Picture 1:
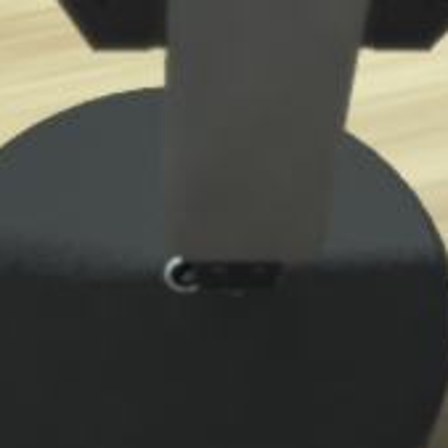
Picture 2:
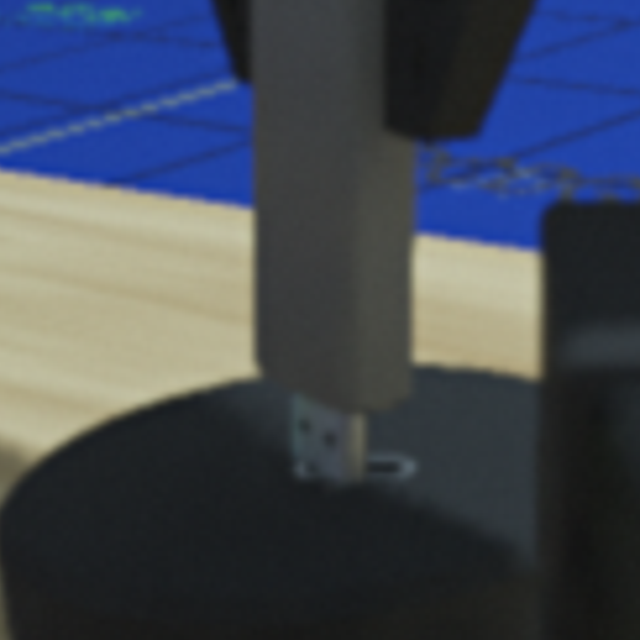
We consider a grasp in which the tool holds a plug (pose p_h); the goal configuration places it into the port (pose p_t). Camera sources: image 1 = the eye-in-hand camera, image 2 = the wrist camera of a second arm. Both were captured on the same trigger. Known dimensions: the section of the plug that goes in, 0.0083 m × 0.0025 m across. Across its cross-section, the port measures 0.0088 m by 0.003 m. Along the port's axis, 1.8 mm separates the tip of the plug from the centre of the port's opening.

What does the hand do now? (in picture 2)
Tilt the plug's tail end 6 degrees to the left, pivoting on its tip. Roll it 37 degrees anticlockwise, as seen from its tail end. Move the plug 2.0 mm to the right and 4.1 mm further from the camera. Then guide it straight in.
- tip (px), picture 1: (235, 280)
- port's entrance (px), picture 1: (207, 258)
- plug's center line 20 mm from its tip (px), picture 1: (251, 128)
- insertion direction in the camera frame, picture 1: [0.06, 0.67, 0.74]
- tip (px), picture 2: (330, 468)
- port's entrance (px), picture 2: (354, 468)
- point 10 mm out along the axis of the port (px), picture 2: (342, 352)
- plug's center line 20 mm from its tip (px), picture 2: (332, 225)
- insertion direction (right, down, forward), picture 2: [0.08, 0.93, 0.35]
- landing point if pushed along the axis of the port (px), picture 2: (332, 489)
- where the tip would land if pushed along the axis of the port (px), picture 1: (235, 291)
